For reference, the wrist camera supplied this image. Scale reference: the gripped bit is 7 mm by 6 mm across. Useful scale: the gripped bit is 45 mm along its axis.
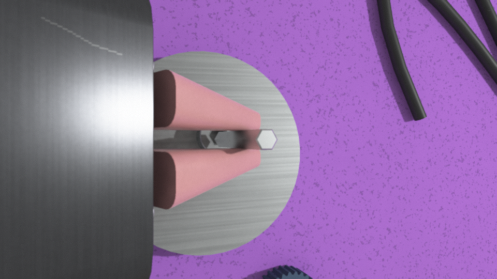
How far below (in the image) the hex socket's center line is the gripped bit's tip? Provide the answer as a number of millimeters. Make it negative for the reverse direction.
1.9
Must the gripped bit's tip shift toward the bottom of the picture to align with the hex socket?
No
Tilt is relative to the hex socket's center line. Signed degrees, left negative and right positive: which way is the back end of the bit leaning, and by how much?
+2°
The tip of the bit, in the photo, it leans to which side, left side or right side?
left
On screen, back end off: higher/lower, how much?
Lower, 2°
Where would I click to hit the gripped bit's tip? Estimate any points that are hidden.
(222, 139)
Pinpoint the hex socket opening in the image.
(218, 135)
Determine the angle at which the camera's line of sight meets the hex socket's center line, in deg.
14°
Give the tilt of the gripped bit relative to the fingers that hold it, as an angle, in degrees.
66°
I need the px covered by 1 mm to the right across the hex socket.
2.3
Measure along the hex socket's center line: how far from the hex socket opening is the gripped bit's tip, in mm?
Can't tell exactly when looking along the axis: probably 0 to 14 mm. A look from the side would help.
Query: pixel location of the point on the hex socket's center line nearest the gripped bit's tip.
(222, 134)
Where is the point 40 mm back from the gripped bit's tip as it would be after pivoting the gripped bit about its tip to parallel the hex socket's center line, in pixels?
(255, 133)
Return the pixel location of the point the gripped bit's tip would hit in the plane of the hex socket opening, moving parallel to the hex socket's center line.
(219, 140)
